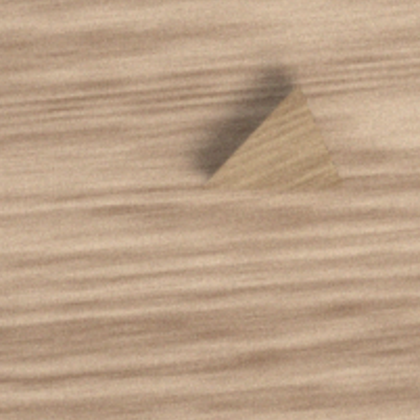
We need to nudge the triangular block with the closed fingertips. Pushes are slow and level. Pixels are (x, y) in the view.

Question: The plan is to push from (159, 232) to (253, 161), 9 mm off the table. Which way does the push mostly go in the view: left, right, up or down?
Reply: right

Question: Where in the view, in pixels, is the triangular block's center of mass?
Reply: (282, 153)

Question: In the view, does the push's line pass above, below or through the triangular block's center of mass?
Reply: Above it

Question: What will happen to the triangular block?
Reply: It slides, and turns clockwise by about 25° (seen from above).
